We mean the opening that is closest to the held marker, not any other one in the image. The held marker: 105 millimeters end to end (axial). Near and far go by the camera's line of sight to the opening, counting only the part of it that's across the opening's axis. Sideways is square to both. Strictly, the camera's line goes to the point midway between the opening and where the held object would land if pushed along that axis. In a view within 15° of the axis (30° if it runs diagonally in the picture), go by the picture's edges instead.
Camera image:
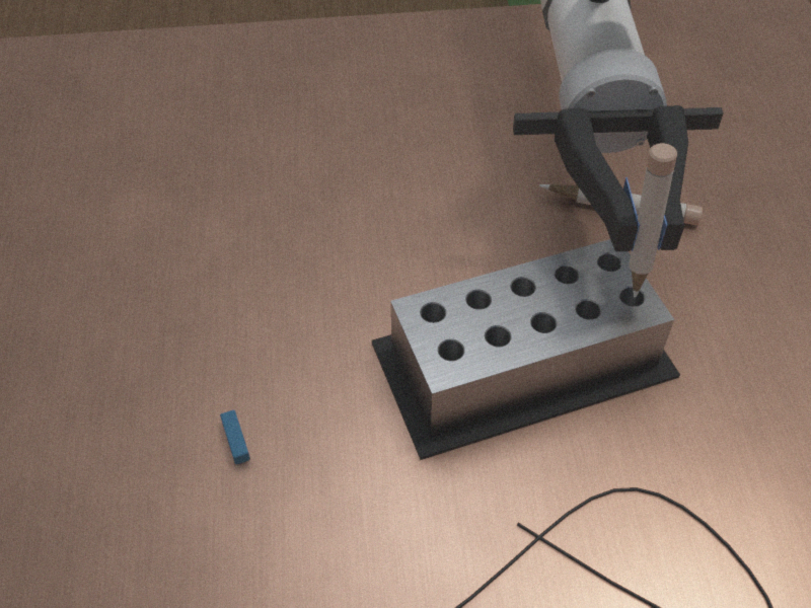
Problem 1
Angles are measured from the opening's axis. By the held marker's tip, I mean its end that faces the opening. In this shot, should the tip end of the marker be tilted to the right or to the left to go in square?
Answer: It should be tilted to the left.

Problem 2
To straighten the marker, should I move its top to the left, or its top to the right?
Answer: Top to the right

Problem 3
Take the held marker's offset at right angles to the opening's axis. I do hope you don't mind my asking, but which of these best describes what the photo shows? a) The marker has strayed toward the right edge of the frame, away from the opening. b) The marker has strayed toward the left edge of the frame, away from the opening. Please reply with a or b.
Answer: a

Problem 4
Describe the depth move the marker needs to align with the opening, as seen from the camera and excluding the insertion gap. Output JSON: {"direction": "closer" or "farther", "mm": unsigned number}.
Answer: {"direction": "farther", "mm": 3.2}
